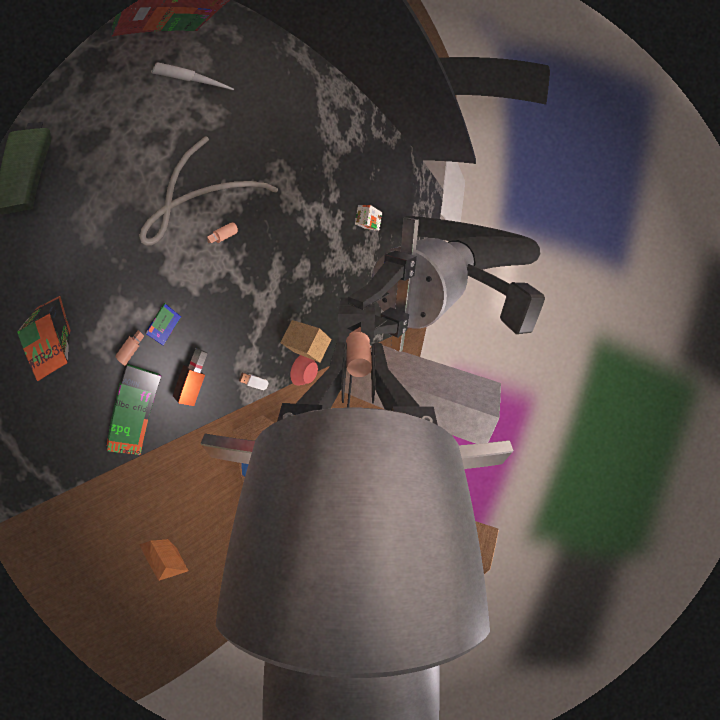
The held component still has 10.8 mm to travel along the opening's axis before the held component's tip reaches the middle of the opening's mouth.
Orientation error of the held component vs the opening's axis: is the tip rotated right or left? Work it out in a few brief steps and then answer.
Tip at (357, 332)
30 mm back along its center line: (359, 364)
If it were straight, that would be at (356, 364)
The difference has a component of 3.1 px right
At about 1.91 px/mm, that's 3.1 / 1.91 = 1.6 mm
Its tail end leans asin(1.6 / 30) = 3° that way, so its tip points left
So: left
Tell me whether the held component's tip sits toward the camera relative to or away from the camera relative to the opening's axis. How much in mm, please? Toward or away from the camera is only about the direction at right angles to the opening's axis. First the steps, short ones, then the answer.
Tip at (357, 332), opening at (356, 328)
Gap along the axis ≈ 10.8 mm
Pushed straight in, it lands at (357, 323)
Its miss has a component of 5.1 px toward the camera
Scale that way ≈ 1.28 px/mm
Offset = 5.1 / 1.28 = 4.0 mm
So: toward, 4.0 mm
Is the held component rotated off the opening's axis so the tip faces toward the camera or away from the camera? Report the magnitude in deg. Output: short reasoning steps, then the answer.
If it were straight, the held component would be seen about 34° from end-on
It's seen about 33° from end-on
Its tail end leans 34 - 33 = 1° toward the camera, so its tip points away from the camera
So: away, 1°
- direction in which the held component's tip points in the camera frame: [-0.04, -0.61, 0.79]
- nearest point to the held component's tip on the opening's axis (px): (355, 337)
